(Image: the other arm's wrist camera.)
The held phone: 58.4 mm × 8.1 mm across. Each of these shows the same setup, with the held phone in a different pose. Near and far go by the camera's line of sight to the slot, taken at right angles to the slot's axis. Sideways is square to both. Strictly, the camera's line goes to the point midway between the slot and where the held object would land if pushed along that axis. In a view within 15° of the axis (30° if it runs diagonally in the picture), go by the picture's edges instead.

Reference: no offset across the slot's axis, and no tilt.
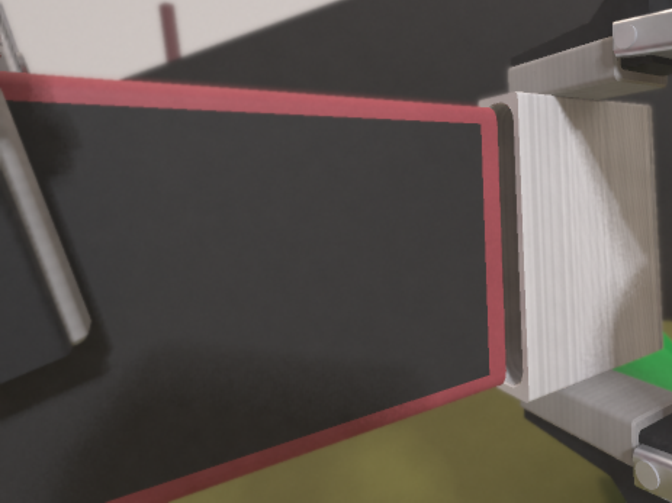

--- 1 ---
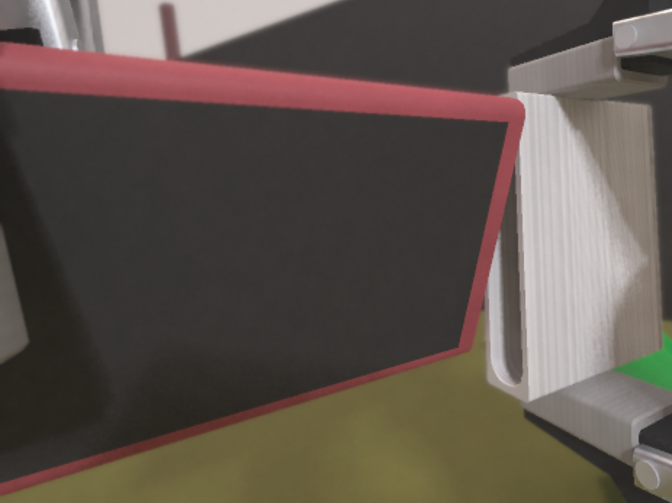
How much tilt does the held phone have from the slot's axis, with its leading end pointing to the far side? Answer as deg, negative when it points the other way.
2.5
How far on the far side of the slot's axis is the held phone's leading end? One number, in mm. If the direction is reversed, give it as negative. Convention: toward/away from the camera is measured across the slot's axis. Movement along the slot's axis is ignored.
0.6
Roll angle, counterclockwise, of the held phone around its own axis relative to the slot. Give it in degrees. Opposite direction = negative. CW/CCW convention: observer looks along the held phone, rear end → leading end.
-21.3
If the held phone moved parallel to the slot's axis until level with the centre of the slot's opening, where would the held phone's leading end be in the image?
(498, 229)

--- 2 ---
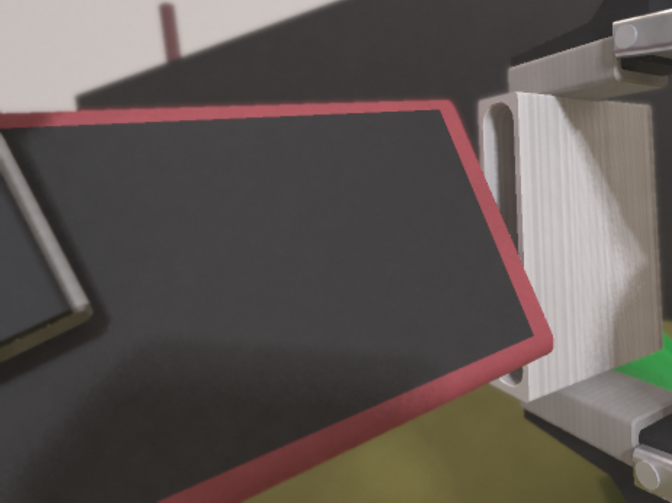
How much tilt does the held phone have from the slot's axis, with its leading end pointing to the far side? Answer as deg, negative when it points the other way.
0.3
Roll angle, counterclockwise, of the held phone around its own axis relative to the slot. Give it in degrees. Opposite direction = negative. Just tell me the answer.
26.6
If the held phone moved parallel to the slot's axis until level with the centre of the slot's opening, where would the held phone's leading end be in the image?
(501, 215)

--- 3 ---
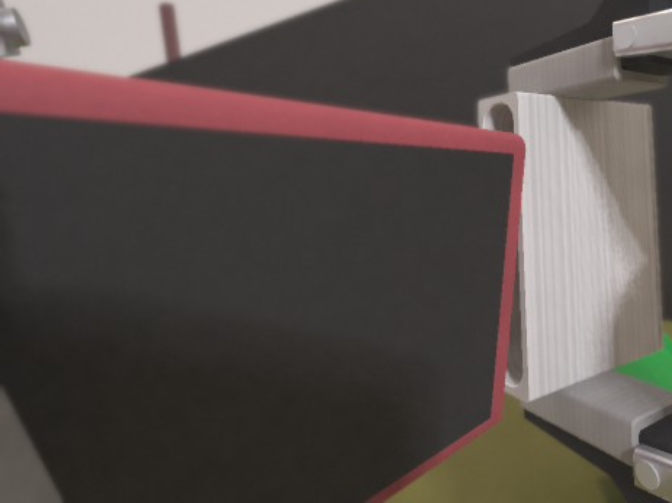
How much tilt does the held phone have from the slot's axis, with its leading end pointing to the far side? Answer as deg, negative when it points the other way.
16.6
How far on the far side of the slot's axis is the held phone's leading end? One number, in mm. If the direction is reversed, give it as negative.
-3.8
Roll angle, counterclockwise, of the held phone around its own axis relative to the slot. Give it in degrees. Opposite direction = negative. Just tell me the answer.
-7.4
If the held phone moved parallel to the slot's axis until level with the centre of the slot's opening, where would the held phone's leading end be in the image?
(518, 273)

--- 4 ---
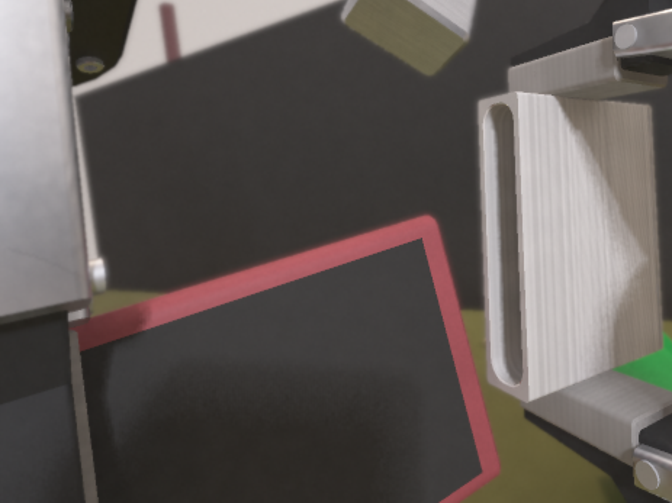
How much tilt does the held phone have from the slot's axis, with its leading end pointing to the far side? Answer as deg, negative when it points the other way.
-5.8
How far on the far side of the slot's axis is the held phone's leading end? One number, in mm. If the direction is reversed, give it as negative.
14.2
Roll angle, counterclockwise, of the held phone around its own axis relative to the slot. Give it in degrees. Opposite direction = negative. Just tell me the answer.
6.6
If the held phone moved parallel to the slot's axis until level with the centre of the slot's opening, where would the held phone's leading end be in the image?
(481, 336)

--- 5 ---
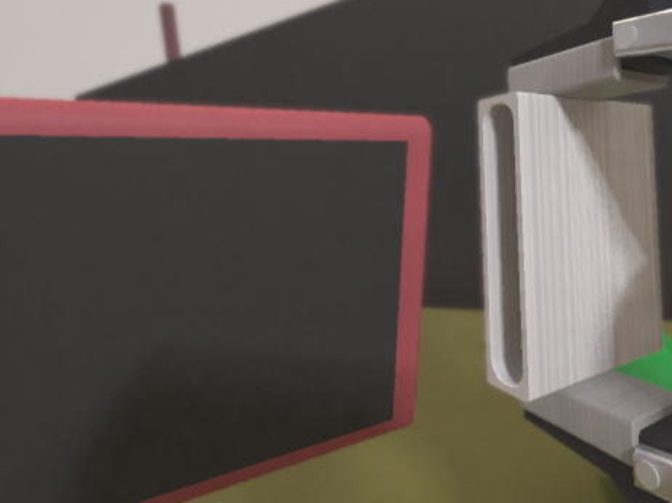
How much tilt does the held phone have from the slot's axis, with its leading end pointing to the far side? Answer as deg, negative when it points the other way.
-2.3
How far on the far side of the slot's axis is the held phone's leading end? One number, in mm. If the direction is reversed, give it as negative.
-1.4
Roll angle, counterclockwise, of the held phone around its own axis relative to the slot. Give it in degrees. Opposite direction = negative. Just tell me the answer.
-10.6
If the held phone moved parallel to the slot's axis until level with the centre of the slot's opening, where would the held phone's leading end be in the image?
(508, 258)

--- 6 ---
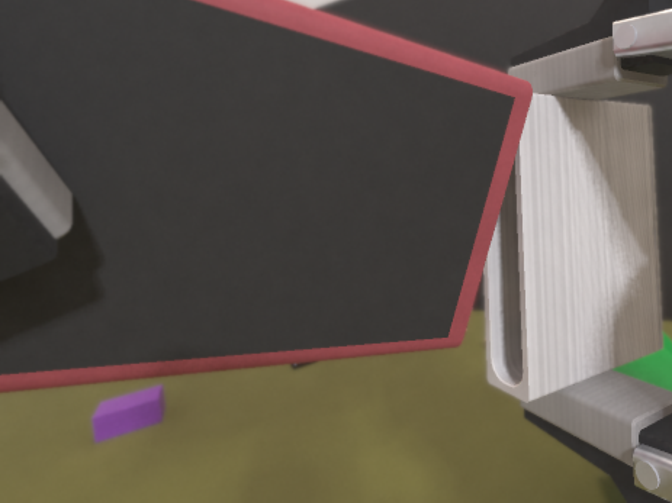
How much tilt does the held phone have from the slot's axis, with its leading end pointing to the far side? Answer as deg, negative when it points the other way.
2.8
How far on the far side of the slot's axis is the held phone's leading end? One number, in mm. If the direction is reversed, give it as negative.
-2.0
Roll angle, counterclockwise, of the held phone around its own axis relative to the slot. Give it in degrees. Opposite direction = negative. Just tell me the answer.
-17.1
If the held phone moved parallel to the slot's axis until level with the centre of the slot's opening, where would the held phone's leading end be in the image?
(504, 214)

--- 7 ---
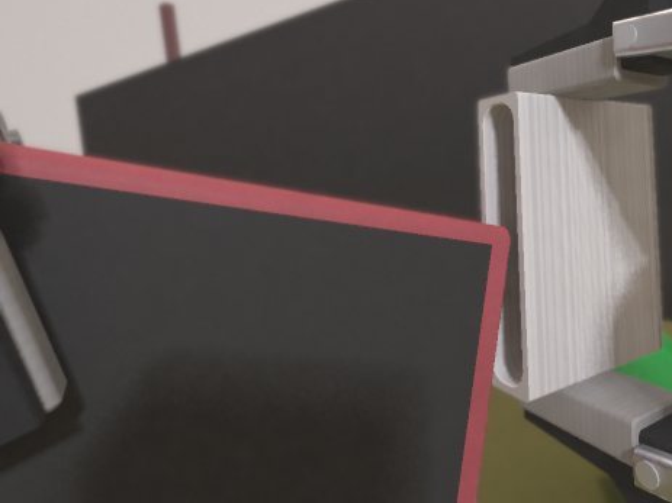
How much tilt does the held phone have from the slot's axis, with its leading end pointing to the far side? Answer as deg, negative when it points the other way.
-1.2
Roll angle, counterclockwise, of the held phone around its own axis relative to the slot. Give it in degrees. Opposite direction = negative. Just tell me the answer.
0.0
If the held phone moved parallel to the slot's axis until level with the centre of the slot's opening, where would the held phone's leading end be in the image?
(507, 360)
